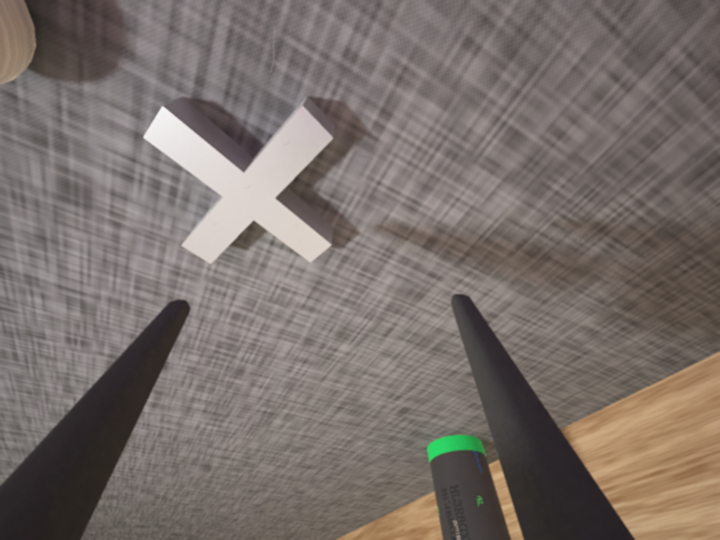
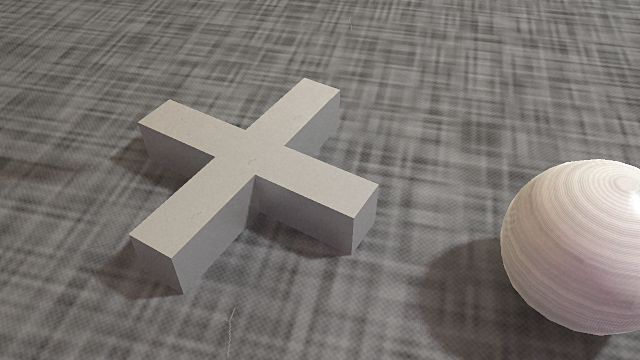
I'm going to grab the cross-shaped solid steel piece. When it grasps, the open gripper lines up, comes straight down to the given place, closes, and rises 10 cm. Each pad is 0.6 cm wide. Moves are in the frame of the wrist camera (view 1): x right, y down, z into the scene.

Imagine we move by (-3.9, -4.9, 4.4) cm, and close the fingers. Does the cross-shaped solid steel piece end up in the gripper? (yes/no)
yes
